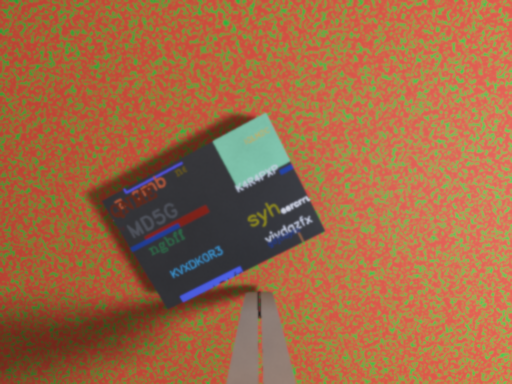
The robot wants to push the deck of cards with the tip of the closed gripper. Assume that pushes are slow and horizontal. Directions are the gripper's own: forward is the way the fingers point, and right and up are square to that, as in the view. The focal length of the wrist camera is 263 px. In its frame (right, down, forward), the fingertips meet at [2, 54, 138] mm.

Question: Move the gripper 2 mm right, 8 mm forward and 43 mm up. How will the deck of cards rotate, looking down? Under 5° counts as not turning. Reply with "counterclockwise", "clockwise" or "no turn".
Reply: counterclockwise

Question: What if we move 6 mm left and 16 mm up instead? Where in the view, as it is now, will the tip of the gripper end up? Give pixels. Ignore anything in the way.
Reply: [247, 268]

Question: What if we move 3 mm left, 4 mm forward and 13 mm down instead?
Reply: [254, 308]

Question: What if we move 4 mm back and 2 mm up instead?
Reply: [259, 296]
